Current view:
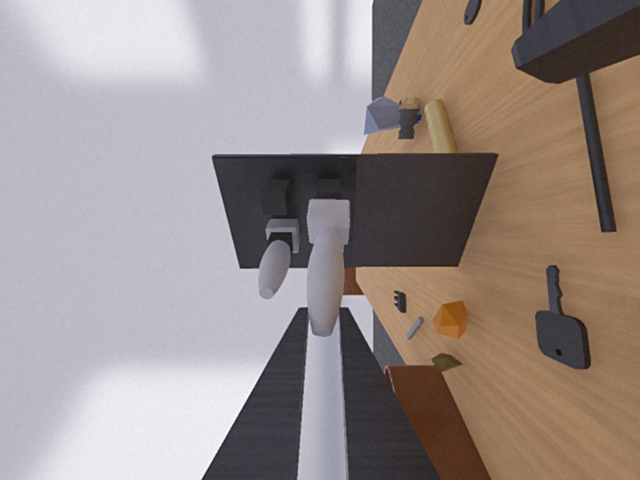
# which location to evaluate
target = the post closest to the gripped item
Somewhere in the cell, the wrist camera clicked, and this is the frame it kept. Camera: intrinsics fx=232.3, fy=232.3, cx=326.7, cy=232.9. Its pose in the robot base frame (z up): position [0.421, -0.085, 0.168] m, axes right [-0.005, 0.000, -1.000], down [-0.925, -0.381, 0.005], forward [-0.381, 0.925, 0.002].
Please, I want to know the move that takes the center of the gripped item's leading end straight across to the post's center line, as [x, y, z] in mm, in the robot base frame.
[1.7, -0.2, 0.3]

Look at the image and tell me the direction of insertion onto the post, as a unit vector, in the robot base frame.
[0.15, 0.99, 0.00]

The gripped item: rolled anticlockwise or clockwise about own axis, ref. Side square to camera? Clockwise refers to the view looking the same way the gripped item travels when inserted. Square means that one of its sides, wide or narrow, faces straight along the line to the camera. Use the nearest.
anticlockwise

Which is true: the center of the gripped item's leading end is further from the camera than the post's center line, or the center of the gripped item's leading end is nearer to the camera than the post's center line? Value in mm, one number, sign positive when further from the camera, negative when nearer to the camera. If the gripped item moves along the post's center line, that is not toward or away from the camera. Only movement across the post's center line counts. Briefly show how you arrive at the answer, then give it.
Leading end at (329, 213), post at (329, 203)
Gap along the axis ≈ 12.9 mm
Pushed straight on, it lands at (329, 205)
Its miss has a component of 2.1 px further from the camera
Scale that way ≈ 1.24 px/mm
Offset = 2.1 / 1.24 = 1.7 mm
Final answer: +1.7

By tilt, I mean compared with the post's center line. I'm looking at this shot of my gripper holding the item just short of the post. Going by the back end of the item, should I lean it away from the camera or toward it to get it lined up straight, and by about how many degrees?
Toward the camera, 19°

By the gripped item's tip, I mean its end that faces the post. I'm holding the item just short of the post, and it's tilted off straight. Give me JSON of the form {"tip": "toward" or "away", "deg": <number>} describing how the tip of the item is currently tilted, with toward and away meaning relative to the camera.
{"tip": "toward", "deg": 19}

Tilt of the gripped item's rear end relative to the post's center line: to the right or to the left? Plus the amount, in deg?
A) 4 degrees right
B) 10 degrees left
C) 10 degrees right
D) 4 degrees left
D

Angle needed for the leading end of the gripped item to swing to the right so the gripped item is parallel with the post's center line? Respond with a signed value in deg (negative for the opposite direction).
-4

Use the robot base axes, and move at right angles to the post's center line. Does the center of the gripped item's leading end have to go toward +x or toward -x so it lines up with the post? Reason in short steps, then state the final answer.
Move to the right ≈ -0.3 mm, along [0.02, 0.00, -1.00]
Move further from the camera ≈ -1.7 mm, along [-0.99, 0.15, -0.02]
x: -0.3 × 0.02 + -1.7 × -0.99 = 1.7 mm
Final answer: +x

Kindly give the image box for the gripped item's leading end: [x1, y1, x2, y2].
[309, 198, 349, 226]

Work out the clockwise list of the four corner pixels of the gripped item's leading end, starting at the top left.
(309, 198), (349, 199), (347, 226), (312, 225)

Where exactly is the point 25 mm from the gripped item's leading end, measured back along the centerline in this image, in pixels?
(327, 242)

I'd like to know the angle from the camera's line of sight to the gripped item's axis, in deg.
46

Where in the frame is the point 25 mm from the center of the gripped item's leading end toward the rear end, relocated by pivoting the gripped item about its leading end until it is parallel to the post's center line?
(330, 231)
